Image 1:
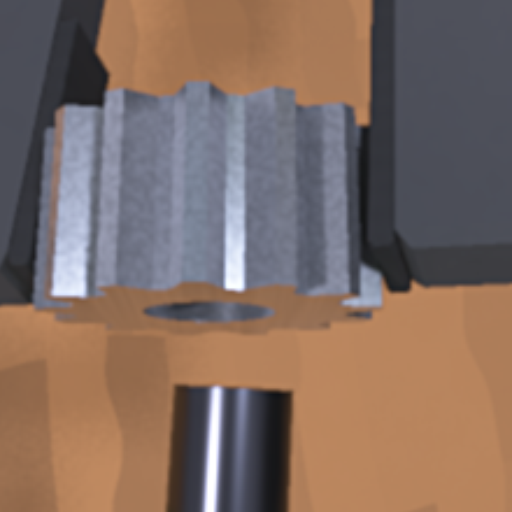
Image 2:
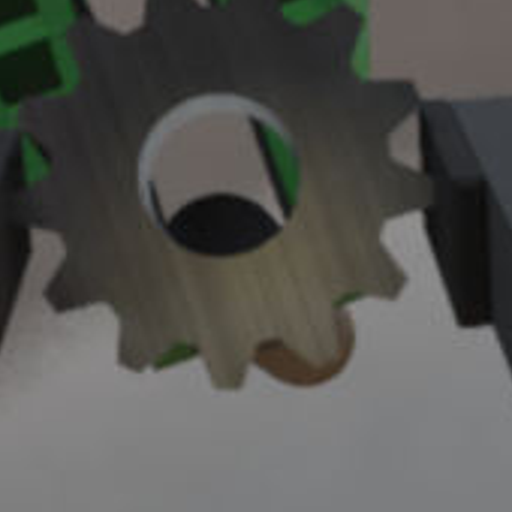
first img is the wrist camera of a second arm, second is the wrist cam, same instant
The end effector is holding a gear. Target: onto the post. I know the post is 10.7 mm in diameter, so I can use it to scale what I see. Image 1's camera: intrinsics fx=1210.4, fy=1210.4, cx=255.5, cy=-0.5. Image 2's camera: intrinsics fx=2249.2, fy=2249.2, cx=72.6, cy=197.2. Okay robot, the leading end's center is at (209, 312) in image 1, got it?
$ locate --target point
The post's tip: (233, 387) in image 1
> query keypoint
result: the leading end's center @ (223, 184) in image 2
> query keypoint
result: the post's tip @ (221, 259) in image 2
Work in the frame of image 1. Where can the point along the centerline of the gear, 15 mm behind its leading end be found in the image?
(211, 144)

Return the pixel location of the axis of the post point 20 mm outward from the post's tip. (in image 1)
(245, 163)

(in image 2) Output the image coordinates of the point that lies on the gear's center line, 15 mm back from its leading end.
(219, 176)

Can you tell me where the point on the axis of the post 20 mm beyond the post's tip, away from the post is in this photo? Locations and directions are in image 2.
(194, 233)

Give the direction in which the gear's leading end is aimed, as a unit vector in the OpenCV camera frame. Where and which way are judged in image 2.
[0.09, 0.03, 1.00]

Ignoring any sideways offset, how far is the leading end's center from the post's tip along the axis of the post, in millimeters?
6.1 mm

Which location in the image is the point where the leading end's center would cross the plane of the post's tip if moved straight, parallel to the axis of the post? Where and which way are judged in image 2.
(231, 194)

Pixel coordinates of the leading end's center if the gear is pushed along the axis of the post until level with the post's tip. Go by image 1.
(204, 386)

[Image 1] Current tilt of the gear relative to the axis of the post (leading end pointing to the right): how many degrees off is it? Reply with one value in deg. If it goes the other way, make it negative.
+3

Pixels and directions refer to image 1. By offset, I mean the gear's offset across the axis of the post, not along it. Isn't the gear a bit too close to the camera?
Yes

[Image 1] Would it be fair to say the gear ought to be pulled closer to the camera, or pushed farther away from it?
pushed

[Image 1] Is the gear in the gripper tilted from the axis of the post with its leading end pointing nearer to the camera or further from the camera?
Nearer

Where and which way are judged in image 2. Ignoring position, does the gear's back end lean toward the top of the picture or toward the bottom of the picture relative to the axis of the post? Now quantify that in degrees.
Down, 5°

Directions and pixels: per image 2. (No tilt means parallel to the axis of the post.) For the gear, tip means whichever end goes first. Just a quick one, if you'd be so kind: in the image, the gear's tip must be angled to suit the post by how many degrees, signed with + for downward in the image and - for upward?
+5°
